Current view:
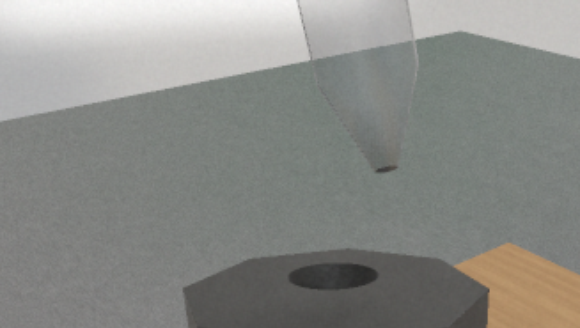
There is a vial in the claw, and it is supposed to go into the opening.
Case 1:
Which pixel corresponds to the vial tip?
(386, 169)

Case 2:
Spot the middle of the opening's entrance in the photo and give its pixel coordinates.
(333, 275)

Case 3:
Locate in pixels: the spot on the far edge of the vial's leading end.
(386, 166)

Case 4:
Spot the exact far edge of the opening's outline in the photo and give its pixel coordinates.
(334, 263)

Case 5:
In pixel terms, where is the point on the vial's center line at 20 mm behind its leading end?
(357, 22)

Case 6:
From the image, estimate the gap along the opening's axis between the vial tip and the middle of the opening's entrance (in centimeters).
1.77 cm

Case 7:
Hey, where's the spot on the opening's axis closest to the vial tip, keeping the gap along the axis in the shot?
(327, 166)

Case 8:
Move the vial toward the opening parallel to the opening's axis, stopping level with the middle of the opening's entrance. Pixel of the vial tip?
(388, 281)

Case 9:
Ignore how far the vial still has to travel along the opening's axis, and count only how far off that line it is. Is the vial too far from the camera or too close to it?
Too close to the camera, by 4.1 mm.

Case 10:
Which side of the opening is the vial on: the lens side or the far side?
the lens side

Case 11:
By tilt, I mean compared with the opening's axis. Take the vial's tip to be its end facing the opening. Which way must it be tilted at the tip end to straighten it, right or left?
left

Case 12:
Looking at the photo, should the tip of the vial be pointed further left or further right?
It should be pointed further left.

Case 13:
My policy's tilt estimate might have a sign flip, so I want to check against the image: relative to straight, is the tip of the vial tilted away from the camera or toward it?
The tip is tilted away from the camera.
